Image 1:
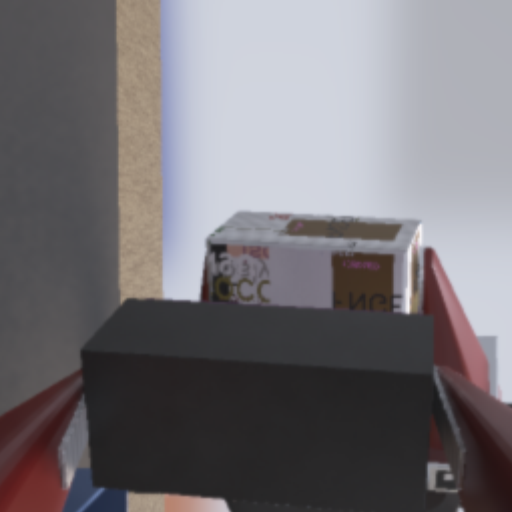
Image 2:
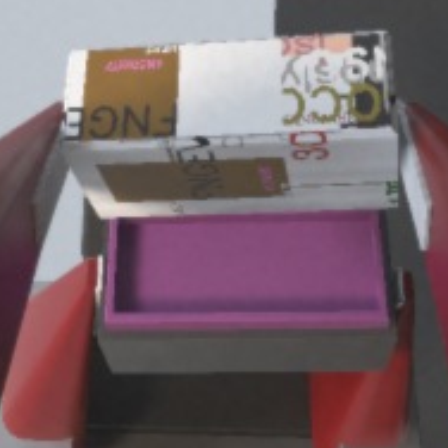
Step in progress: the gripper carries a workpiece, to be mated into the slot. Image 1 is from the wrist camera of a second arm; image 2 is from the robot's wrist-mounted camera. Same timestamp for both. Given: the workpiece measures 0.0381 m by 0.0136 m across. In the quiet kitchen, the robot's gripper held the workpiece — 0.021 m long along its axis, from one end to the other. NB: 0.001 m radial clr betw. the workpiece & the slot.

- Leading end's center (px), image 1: (303, 280)
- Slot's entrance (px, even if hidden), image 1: (281, 358)
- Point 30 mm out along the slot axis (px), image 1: (306, 291)
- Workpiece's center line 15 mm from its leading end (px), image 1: (321, 255)
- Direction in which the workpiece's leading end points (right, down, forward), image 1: [-0.28, 0.35, -0.90]
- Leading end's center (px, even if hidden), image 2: (247, 166)
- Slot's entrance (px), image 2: (245, 262)
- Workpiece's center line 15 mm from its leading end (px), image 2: (232, 113)
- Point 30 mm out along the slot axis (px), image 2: (243, 182)
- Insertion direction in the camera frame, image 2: [0.04, 0.53, 0.84]
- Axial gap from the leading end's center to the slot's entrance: 29 mm
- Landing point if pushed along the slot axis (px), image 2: (248, 245)
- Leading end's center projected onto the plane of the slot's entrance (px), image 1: (277, 342)
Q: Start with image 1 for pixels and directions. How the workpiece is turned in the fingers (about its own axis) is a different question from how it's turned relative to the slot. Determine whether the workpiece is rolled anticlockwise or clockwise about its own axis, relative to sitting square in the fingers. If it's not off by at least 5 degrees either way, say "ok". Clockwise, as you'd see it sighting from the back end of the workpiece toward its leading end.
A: ok
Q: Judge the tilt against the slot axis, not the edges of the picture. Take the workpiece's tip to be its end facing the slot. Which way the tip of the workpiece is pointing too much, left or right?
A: It points too much to the left.
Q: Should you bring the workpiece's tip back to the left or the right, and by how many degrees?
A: The right, 6°
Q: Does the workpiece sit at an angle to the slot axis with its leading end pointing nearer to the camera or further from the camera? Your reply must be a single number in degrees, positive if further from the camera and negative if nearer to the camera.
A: 2
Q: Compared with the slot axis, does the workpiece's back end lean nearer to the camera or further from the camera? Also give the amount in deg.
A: 2 degrees nearer
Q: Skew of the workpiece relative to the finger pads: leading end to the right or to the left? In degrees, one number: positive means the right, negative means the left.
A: -6
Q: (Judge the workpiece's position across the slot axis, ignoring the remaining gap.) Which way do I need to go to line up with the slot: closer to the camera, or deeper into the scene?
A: Deeper into the scene.
